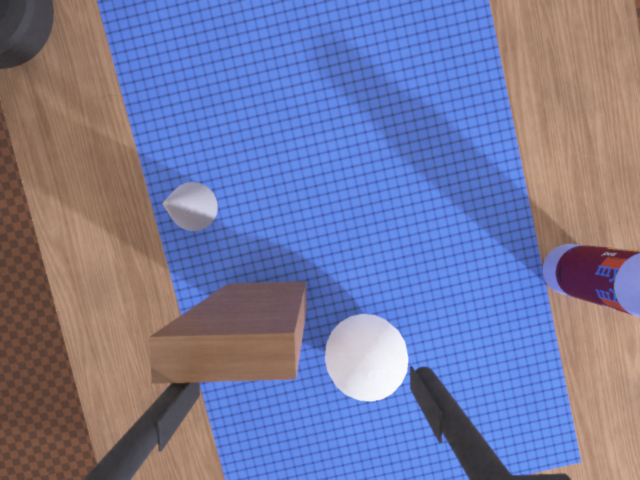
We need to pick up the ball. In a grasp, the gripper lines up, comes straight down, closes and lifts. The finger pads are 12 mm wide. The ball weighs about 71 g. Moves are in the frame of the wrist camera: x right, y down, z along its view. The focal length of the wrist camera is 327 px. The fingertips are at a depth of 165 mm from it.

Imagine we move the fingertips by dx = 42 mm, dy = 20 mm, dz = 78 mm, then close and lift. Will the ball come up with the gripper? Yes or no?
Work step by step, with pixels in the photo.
Open fingertips: (294, 364) and (437, 360)
Their height above the table: 34 mm
Way in: clear.
The fingers overlap it by 27 mm from their tips.
Width at the pads: 60 mm
Once gripped, the pads press on it about 10° from head-on.
Weight: about 71 g
Center of mass: (365, 355), 4 mm horizontally from the middle of where it's gripped
The pads can hold that.
Answer: Yes

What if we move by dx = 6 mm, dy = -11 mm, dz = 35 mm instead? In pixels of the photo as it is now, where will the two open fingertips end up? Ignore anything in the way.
(229, 341) and (403, 336)

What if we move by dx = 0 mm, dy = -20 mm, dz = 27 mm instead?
(216, 328) and (397, 323)

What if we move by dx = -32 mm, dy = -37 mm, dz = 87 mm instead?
(199, 286) and (337, 282)

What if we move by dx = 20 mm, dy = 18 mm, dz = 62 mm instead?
(261, 370) and (414, 365)

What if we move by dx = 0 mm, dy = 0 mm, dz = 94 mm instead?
(243, 331) and (377, 327)

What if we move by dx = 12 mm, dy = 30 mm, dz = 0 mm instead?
(224, 444) and (434, 437)
